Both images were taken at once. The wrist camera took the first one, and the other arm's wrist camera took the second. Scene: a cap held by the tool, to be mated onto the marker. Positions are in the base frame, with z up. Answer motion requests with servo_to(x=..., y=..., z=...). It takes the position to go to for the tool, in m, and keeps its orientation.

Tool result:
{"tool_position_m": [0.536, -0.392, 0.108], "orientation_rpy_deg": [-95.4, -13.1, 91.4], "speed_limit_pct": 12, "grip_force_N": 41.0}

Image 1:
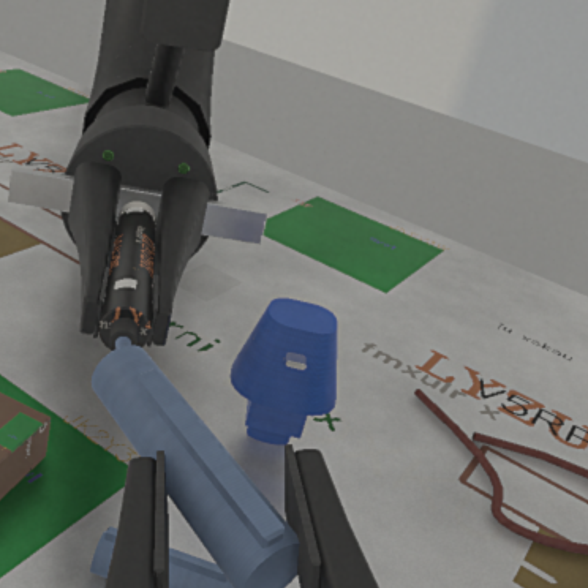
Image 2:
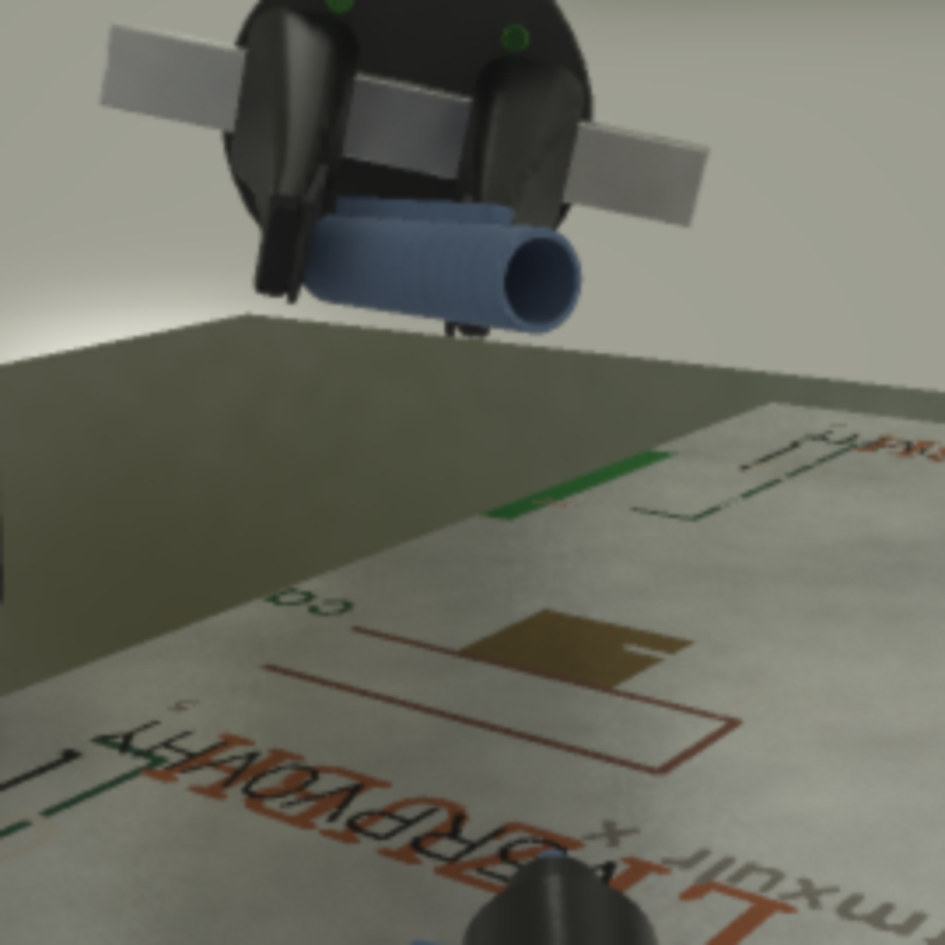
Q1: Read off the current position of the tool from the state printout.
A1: [0.536, -0.392, 0.108]

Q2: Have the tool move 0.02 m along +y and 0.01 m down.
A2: servo_to(x=0.536, y=-0.372, z=0.098)
